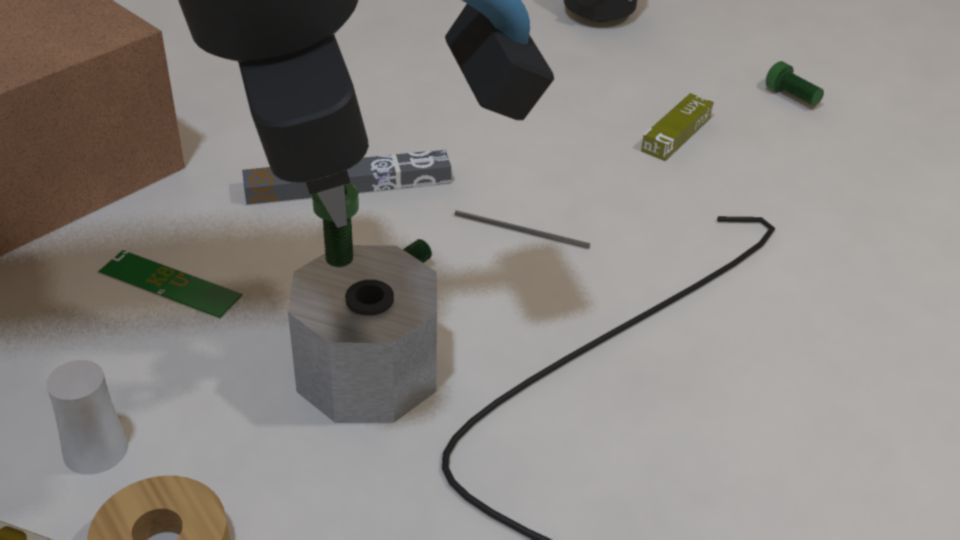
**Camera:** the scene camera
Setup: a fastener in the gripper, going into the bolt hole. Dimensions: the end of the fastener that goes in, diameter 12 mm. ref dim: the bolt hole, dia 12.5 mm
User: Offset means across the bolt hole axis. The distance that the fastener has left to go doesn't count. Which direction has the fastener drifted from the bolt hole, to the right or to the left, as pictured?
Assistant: It has drifted to the left.
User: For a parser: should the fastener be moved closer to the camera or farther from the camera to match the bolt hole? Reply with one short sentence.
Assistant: It should be moved closer to the camera.
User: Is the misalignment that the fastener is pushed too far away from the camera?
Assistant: Yes
